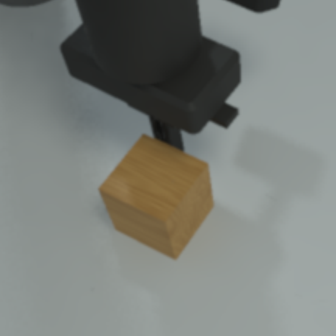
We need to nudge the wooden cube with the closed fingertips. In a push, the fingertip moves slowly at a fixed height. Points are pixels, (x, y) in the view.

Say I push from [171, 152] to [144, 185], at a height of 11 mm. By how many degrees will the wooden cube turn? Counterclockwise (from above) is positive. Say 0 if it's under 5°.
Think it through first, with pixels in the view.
In the view, it goes mostly down.
The center of mass is at [159, 198]. Projected to the push's height, it's at [163, 209].
The push's line passes left of the center of mass.
Pushing down, left of the center of mass, turns it counterclockwise.
Answer: 23
